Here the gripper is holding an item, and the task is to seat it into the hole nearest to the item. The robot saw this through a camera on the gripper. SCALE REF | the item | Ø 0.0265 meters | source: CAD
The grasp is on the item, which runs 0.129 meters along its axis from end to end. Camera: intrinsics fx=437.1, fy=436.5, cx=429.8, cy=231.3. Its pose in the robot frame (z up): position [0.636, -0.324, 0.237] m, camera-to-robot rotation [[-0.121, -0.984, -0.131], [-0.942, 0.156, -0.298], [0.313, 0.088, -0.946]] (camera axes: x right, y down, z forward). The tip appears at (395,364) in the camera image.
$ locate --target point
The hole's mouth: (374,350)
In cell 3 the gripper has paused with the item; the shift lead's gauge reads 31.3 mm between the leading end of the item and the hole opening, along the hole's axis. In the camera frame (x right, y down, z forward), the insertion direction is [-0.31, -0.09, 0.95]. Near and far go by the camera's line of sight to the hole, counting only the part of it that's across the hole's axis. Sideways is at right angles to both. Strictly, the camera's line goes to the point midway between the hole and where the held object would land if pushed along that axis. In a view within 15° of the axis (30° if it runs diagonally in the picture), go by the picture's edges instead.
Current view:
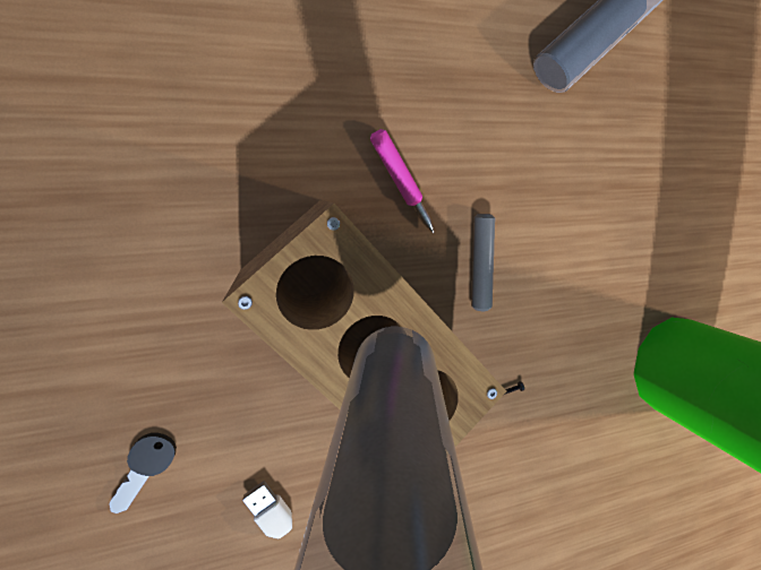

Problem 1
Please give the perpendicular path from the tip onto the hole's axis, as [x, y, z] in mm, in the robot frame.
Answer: [-5.9, 1.7, 0.0]
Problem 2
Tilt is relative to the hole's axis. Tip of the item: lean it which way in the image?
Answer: Left
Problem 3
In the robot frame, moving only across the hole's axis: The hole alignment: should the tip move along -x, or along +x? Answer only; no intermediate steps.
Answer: -x
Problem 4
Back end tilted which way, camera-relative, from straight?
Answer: Toward the camera.
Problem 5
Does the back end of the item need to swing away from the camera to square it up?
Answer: Yes
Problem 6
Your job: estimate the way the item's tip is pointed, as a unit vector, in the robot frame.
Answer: [-0.06, -0.24, -0.97]
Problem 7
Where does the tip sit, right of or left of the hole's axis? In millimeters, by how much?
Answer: right, 3.7 mm
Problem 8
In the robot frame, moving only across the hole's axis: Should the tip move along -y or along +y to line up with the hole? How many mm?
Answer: +y, 1.7 mm
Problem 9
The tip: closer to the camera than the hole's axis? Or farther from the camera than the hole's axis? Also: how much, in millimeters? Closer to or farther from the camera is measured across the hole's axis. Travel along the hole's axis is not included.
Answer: closer, 4.9 mm
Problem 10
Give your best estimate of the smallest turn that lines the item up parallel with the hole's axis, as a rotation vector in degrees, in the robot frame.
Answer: [14, -4, 0]
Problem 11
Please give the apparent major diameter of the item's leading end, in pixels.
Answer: 72 px
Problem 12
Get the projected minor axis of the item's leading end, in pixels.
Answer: 70 px
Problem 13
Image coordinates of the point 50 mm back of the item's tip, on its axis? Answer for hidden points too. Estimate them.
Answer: (392,449)
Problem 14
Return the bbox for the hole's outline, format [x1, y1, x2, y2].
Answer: [337, 315, 408, 385]
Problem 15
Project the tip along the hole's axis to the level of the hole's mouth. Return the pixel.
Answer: (376,335)
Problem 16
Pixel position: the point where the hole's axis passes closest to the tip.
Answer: (392,383)
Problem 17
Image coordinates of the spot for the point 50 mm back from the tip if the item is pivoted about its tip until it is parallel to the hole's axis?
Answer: (448,449)
